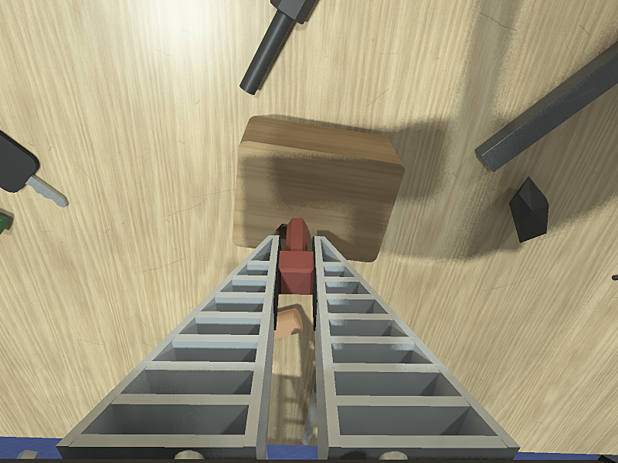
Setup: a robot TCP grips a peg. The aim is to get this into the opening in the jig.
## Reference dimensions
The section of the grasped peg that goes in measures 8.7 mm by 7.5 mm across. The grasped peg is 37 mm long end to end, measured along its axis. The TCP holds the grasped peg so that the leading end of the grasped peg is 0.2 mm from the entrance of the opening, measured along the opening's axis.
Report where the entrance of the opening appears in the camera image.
[286, 232]

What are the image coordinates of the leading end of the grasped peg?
[297, 225]

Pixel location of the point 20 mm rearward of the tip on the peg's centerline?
[296, 253]

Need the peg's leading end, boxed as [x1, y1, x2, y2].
[287, 218, 306, 232]

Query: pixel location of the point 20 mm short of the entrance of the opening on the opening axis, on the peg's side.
[284, 259]

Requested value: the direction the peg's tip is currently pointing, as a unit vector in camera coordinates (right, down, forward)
[-0.01, -0.56, 0.83]

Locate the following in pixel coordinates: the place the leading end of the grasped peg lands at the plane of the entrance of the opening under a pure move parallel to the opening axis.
[297, 225]

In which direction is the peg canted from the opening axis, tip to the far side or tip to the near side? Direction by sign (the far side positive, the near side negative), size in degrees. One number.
-1

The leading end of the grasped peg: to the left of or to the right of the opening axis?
right

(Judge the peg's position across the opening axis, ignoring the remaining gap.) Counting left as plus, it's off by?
-4.6 mm

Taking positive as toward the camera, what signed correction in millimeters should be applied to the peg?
-3.7 mm

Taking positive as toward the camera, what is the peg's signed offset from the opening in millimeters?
+3.7 mm

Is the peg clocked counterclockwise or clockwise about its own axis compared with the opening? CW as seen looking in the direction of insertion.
counterclockwise

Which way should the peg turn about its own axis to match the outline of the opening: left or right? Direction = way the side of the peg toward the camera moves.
right

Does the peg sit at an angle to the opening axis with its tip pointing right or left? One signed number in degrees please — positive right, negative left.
0
